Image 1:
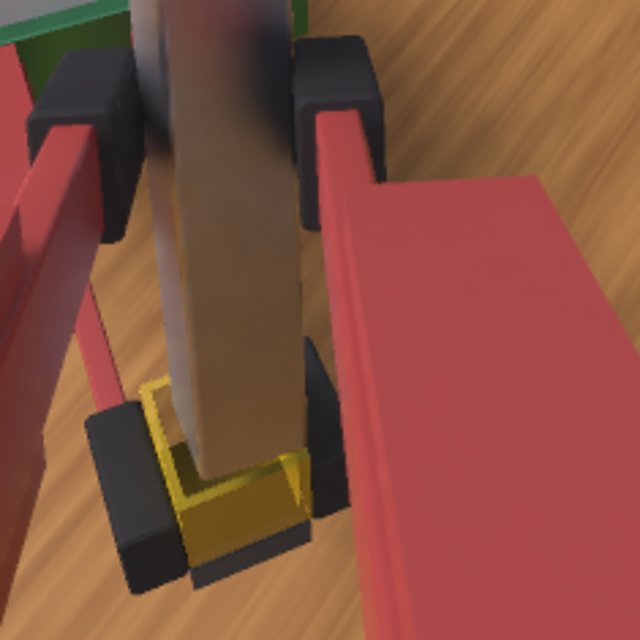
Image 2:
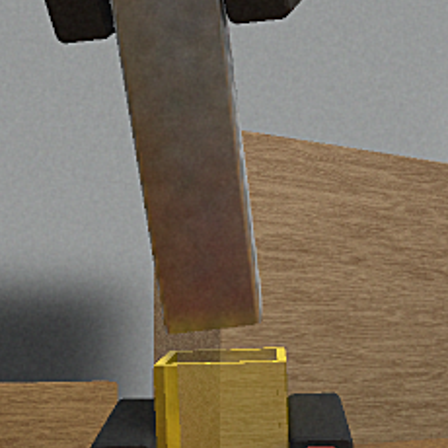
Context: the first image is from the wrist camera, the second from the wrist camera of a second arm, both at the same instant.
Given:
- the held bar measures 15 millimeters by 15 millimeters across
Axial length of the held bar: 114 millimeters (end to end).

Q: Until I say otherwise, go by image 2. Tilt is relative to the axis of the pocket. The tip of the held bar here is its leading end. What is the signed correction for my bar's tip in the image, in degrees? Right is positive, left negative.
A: -6°

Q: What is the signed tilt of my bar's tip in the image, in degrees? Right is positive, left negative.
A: 6°

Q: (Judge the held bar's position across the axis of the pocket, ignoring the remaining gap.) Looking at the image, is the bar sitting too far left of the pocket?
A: Yes

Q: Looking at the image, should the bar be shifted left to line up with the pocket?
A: No

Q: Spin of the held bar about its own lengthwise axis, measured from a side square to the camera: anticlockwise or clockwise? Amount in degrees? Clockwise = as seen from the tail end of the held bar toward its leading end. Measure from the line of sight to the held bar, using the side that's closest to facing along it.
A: 5° clockwise

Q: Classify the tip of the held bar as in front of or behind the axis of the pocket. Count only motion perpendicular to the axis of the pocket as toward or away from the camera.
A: behind

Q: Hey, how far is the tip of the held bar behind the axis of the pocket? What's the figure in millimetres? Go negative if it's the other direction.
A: 3.9

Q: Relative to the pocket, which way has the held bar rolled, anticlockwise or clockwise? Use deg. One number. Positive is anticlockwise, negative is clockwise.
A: 0

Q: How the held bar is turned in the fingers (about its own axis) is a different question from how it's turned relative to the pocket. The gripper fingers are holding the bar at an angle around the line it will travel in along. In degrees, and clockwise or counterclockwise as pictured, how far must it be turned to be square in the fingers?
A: 19 degrees, clockwise

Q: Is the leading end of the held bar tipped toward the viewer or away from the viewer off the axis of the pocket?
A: away

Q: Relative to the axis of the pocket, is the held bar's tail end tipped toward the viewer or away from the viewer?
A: toward
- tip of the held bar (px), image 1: (238, 421)
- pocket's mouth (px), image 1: (223, 421)
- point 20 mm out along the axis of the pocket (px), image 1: (214, 351)
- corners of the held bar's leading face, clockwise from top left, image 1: (170, 398), (271, 366), (309, 445), (202, 483)
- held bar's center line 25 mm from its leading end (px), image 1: (228, 282)
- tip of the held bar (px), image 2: (215, 313)
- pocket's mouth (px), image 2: (223, 355)
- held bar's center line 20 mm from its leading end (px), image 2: (197, 190)
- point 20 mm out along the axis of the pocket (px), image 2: (219, 227)
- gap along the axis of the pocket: 6.4 mm
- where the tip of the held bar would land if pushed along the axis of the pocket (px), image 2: (217, 353)
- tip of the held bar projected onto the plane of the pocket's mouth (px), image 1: (240, 442)
